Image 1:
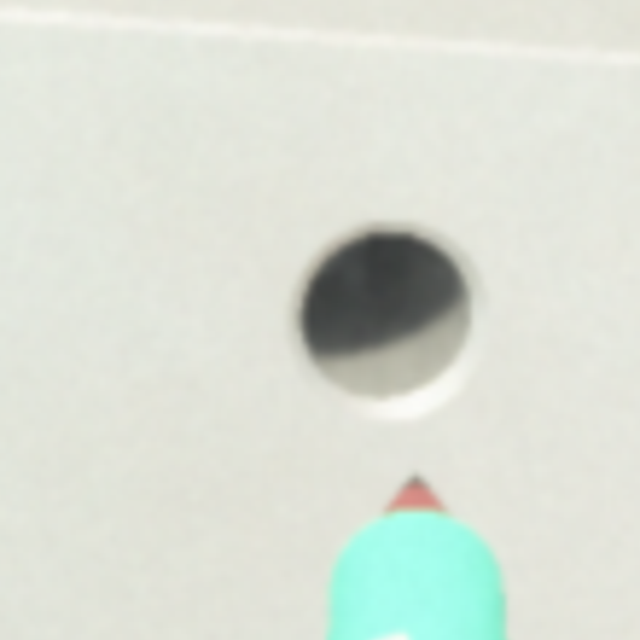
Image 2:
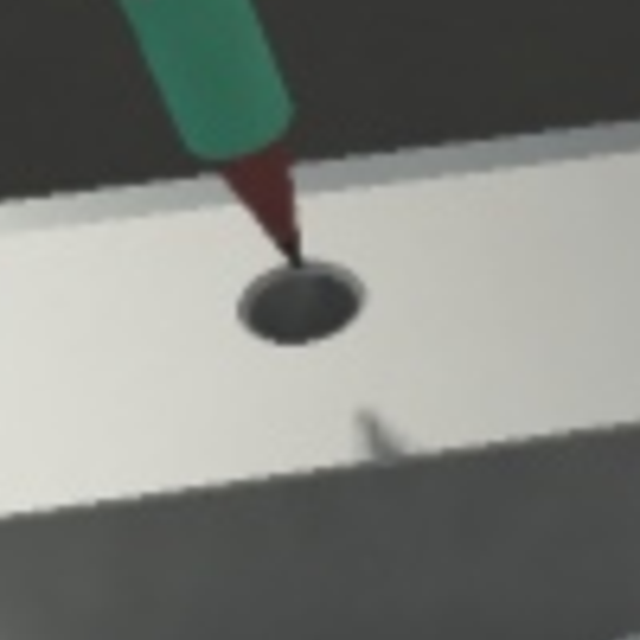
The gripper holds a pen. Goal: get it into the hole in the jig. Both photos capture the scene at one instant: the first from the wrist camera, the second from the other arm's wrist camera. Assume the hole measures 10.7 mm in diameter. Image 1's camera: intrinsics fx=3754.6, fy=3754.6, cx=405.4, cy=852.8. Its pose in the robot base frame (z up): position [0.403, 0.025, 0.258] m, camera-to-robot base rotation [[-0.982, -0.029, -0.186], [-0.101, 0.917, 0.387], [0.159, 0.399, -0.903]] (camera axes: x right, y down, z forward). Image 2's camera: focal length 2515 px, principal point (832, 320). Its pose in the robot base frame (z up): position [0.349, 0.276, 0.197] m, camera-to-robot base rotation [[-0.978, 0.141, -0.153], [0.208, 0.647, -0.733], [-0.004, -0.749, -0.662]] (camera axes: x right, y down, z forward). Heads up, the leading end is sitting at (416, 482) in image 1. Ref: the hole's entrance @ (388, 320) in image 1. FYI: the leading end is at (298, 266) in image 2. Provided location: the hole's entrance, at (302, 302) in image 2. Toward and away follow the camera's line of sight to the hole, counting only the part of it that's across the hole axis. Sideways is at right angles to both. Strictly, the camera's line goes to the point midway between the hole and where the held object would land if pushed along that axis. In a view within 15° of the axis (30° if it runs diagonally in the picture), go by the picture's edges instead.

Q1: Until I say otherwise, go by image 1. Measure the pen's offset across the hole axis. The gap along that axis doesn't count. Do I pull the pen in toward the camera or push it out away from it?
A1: Pull it in toward the camera, 6 mm.
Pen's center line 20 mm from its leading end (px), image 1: (416, 606)
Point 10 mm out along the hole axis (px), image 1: (414, 366)
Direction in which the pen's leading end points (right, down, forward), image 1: [0.00, -0.43, 0.90]
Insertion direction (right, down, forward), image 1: [-0.16, -0.40, 0.90]
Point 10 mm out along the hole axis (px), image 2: (286, 222)
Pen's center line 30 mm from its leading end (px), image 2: (192, 16)
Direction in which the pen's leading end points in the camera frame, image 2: [0.15, 0.69, 0.71]
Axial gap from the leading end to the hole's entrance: 10 mm
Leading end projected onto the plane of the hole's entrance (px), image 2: (314, 348)
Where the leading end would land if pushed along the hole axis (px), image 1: (389, 431)

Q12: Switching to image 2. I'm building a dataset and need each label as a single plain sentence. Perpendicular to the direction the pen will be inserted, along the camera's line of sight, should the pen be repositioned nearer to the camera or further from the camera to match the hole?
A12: It should be repositioned further from the camera.

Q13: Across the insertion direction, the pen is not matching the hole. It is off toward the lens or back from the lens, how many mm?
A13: Toward the lens, 7 mm.
